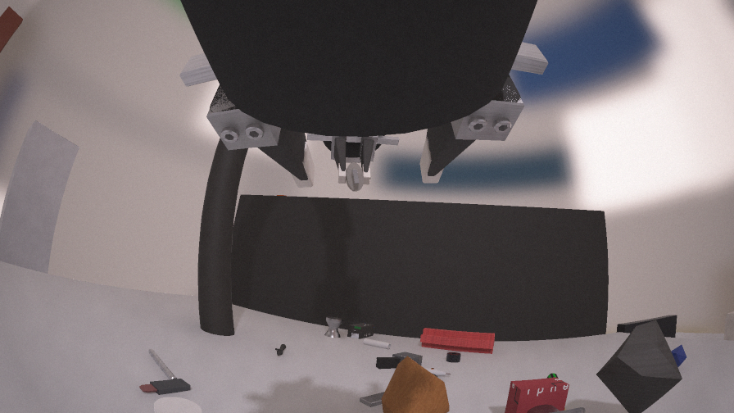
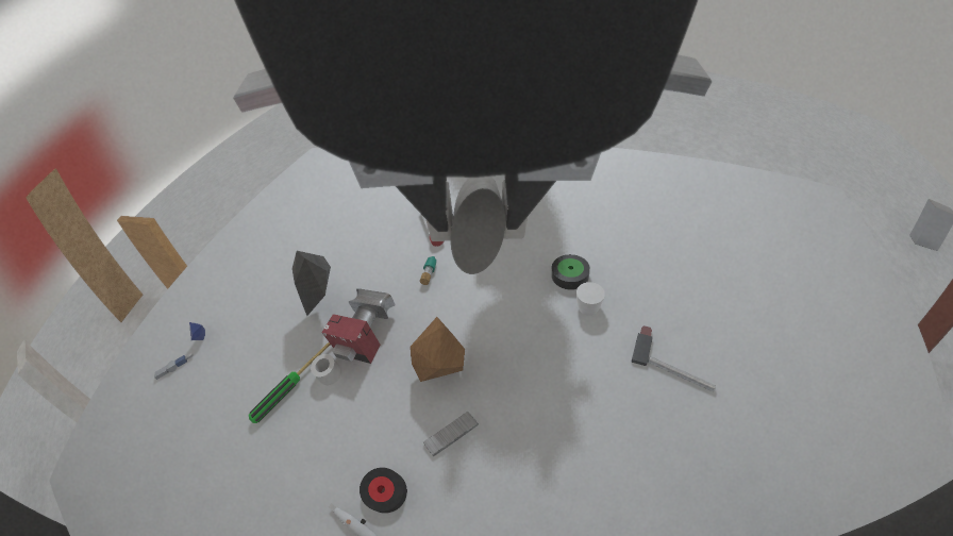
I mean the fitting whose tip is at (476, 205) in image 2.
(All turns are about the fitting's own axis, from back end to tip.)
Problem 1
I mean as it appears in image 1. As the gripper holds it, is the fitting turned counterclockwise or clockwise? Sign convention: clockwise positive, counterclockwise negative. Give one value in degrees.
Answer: -12.5
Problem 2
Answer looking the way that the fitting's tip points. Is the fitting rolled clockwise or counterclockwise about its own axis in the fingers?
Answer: Clockwise
